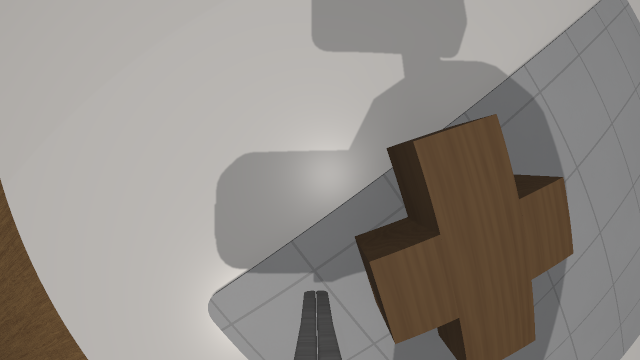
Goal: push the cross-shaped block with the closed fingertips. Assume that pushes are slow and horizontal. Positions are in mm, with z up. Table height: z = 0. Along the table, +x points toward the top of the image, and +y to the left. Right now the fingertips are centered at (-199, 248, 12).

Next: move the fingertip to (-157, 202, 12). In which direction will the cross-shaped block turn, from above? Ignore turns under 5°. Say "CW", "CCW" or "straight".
CW

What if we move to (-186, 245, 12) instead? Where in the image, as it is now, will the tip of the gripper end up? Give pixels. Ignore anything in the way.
(324, 261)
